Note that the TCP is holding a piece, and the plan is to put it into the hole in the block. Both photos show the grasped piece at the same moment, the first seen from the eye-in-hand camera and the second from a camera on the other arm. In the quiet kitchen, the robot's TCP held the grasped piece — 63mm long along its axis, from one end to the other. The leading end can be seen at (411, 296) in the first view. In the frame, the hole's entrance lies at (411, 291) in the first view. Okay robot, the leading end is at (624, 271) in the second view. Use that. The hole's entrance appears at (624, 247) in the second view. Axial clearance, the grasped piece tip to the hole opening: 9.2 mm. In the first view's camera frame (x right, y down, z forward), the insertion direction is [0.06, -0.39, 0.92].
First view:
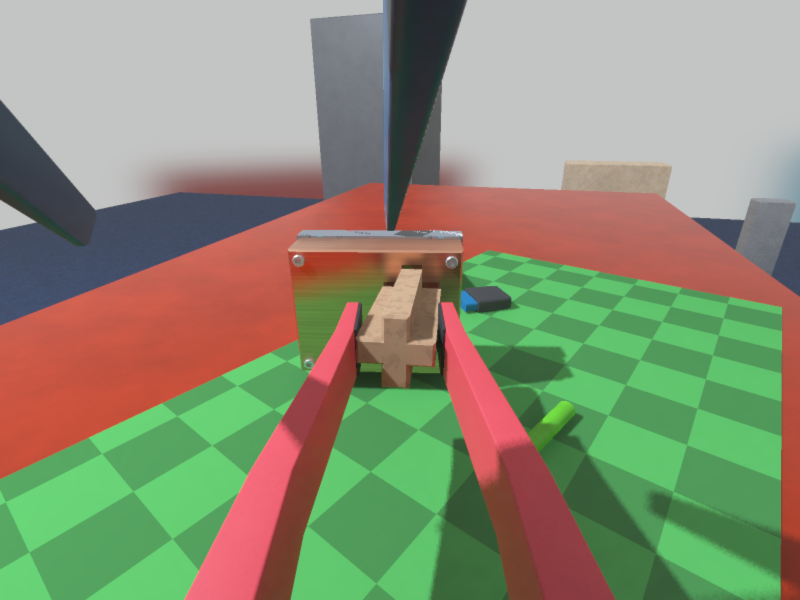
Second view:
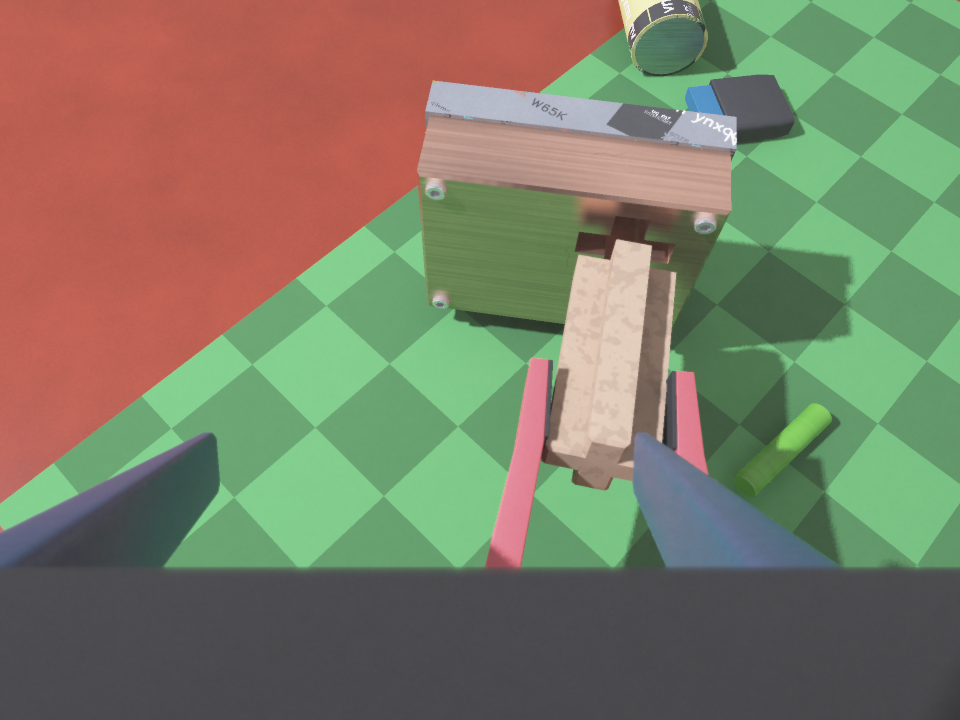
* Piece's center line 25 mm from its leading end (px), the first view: (406, 314)
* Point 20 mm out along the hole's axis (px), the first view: (410, 307)
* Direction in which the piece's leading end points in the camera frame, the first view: [0.12, -0.32, 0.94]
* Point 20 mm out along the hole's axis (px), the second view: (620, 304)
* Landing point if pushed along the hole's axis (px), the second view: (625, 246)
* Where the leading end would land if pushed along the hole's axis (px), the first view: (412, 289)
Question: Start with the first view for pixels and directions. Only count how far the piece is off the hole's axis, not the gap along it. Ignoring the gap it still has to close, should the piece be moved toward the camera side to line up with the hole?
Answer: No
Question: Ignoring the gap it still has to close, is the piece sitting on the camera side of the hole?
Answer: Yes
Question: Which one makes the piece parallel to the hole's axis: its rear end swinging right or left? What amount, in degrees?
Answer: 4° right
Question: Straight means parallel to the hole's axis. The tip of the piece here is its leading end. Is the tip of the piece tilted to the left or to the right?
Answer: The tip is tilted to the right.
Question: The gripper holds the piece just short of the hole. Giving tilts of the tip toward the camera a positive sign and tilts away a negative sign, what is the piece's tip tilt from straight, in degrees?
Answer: -4°
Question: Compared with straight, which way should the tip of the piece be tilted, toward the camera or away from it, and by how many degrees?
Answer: Toward the camera, 4°
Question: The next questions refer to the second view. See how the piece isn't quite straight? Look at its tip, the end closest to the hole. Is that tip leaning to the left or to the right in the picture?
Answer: Right
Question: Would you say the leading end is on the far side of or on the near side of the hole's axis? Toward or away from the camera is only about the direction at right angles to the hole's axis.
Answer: Near side
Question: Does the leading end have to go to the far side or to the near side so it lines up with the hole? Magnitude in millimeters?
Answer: 1.0 mm to the far side
